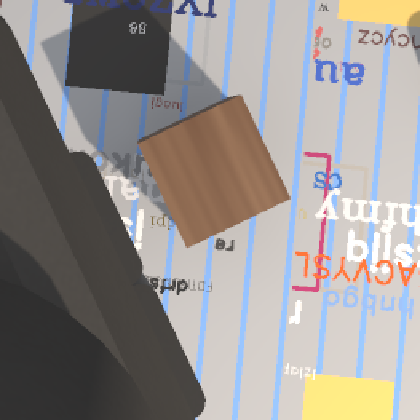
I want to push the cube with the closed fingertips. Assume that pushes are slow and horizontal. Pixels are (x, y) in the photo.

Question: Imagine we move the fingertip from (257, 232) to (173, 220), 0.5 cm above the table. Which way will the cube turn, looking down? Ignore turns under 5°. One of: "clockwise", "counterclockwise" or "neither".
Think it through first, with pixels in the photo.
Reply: In the photo, it goes mostly left.
The center of mass is at (208, 167). Projected to the push's height, it's at (205, 164).
The push's line passes below the center of mass.
Pushing left, below the center of mass, turns it clockwise.
Answer: clockwise
